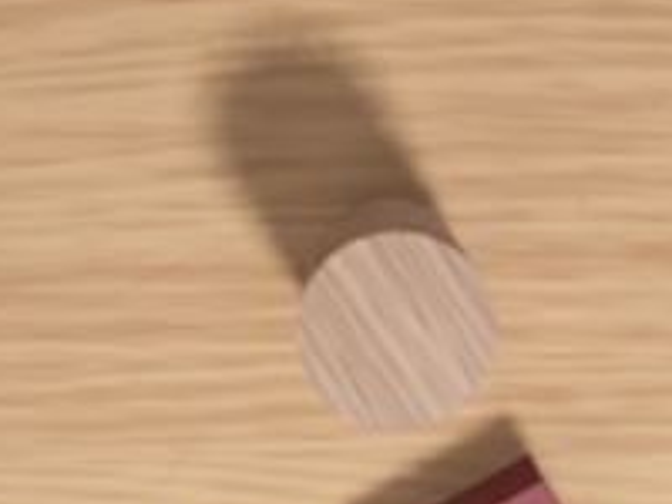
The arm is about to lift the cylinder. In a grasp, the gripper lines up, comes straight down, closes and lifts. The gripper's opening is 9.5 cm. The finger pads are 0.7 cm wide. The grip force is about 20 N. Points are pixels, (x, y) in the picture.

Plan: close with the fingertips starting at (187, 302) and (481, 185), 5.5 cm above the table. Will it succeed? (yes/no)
no
